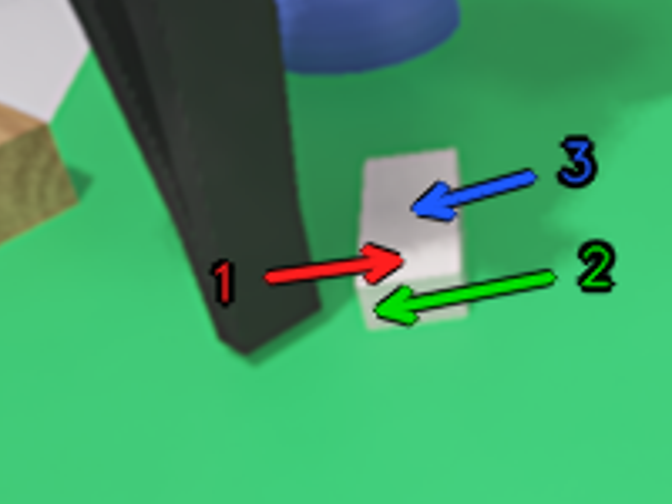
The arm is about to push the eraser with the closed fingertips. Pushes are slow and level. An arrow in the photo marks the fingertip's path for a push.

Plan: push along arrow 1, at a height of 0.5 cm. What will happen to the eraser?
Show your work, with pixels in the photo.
The push goes from (270, 277) to (395, 260).
In the photo, it goes mostly right.
The center of mass is at (414, 234).
The push's line passes below the center of mass.
Pushing right, below the center of mass, turns it counterclockwise.
Answer: It slides, and turns counterclockwise by about 30° (seen from above).
